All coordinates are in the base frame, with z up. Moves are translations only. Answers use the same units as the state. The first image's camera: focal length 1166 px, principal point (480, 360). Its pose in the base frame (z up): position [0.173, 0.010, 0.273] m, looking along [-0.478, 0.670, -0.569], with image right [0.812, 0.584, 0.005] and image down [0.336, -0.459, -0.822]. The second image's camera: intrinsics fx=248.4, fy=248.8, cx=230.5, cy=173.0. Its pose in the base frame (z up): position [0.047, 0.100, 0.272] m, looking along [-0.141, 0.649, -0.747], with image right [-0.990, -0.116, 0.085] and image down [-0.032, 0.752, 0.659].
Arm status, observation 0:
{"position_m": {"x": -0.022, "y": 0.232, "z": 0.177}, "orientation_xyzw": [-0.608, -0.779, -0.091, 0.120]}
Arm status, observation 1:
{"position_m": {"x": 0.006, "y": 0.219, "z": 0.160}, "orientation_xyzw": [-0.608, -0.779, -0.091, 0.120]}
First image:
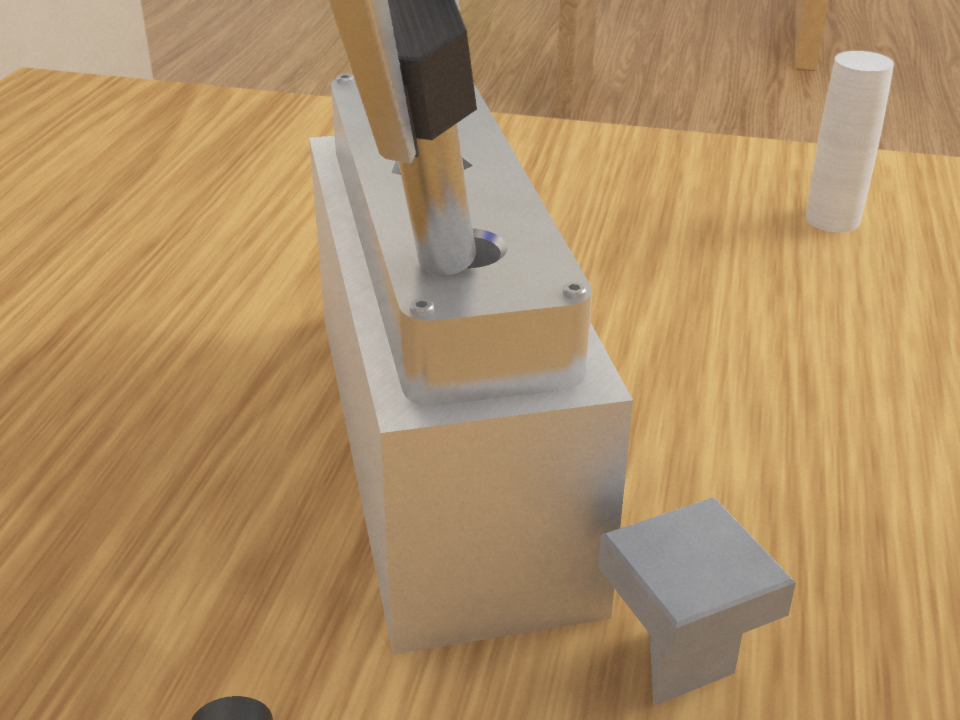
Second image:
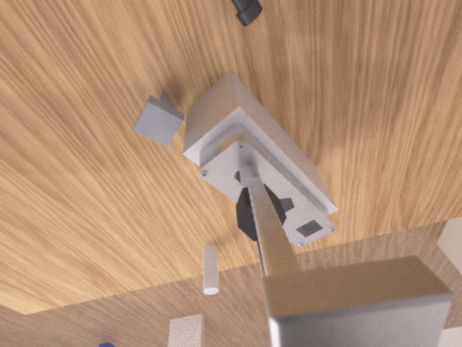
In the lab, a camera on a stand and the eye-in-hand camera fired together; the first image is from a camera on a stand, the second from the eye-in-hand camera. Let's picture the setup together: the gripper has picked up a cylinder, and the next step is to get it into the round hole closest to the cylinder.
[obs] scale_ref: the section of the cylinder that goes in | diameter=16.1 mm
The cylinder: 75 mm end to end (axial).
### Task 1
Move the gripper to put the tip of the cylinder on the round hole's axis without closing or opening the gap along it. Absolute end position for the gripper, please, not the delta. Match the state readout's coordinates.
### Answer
{"x": 0.005, "y": 0.229, "z": 0.160}

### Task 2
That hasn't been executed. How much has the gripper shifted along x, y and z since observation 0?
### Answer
{"x": 0.028, "y": -0.013, "z": -0.017}
